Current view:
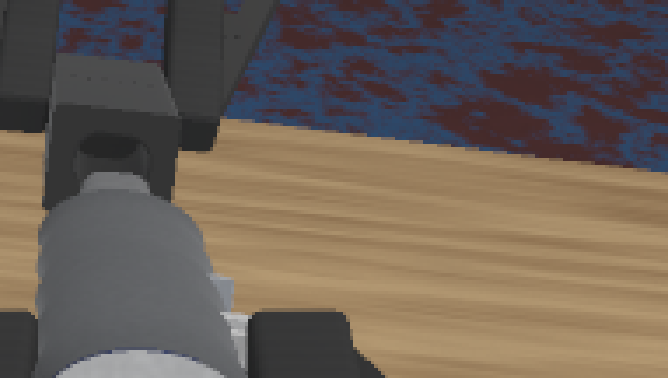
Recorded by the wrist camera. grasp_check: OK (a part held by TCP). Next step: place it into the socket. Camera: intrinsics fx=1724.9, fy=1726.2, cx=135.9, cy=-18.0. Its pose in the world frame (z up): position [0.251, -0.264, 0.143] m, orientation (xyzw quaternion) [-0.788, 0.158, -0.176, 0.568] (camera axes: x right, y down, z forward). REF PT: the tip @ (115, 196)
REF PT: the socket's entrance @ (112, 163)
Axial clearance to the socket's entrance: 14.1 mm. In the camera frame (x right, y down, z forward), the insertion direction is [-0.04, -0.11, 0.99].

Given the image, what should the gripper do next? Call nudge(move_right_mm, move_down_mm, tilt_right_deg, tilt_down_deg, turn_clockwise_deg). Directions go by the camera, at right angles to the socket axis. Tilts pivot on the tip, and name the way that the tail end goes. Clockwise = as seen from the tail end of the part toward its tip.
nudge(0.1, 0.0, 0, 0, 0)
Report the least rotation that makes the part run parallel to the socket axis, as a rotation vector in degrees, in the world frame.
[0, 0, 0]
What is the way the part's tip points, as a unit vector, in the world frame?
[0.42, 0.89, -0.19]
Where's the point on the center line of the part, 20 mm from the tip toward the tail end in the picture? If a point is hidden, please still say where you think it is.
(123, 254)
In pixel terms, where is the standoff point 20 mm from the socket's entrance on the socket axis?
(119, 212)
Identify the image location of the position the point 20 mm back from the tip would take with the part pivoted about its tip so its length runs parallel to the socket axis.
(123, 254)
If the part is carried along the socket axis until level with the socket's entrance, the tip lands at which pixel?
(110, 164)
